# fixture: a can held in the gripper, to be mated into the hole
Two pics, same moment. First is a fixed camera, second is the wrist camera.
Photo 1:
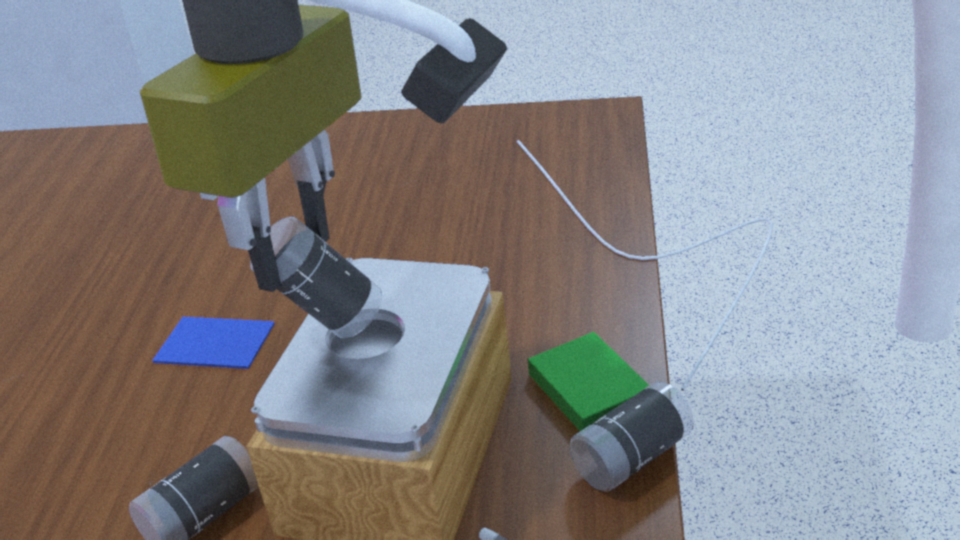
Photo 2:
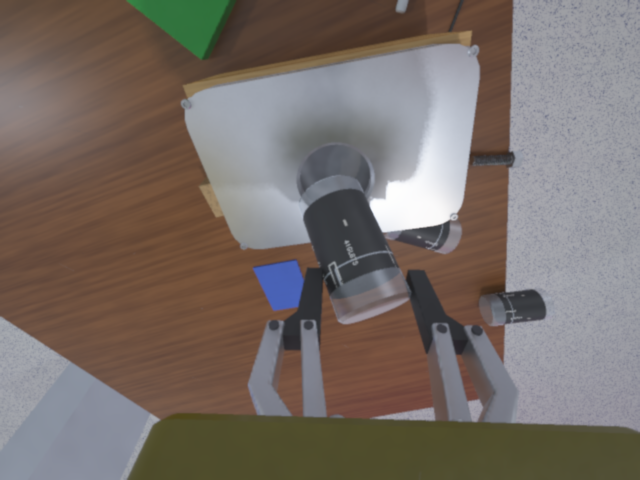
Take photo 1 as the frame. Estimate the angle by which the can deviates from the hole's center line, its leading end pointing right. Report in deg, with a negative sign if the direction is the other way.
+35
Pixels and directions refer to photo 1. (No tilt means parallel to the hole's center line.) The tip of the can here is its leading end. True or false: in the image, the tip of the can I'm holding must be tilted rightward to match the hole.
False
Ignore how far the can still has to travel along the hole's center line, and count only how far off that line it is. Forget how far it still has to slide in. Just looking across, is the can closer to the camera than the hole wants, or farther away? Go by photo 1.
farther away
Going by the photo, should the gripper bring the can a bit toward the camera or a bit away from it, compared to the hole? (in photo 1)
A bit toward the camera, 6.4 mm.
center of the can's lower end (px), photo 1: (360,312)
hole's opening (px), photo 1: (365,332)
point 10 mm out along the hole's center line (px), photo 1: (362,320)
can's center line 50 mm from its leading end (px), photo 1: (305,269)
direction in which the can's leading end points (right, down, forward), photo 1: [0.64, 0.57, 0.52]
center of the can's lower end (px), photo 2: (328,195)
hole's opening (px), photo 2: (335,182)
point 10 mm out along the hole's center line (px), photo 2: (336,188)
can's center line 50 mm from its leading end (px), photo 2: (356,263)
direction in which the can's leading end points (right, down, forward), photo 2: [-0.32, -0.86, 0.40]
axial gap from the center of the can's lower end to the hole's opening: 12.1 mm
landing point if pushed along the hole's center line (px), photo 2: (328,187)
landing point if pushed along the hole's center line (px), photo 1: (363,327)
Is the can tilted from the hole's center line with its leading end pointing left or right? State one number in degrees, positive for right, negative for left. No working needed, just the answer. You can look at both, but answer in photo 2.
-16
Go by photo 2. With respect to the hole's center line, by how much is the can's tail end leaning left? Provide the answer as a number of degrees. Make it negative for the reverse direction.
-16
